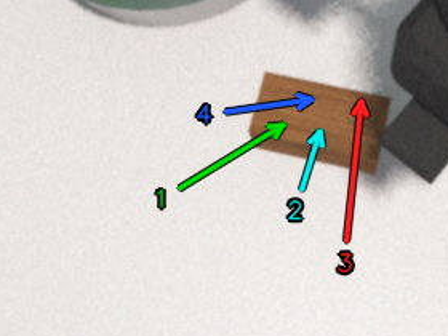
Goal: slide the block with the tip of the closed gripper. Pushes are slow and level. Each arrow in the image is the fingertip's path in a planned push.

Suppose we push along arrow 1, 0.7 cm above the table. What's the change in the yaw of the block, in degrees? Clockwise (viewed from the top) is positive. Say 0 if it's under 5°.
29
